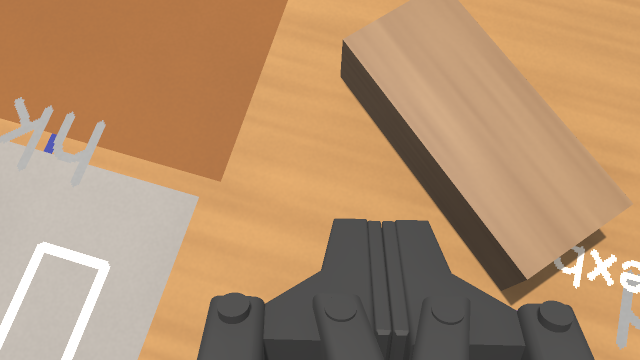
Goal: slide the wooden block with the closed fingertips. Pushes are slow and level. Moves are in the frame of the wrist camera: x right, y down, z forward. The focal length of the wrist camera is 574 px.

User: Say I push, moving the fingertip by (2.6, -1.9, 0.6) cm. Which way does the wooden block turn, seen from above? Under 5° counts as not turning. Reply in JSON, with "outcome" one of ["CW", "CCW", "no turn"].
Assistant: {"outcome": "CCW"}
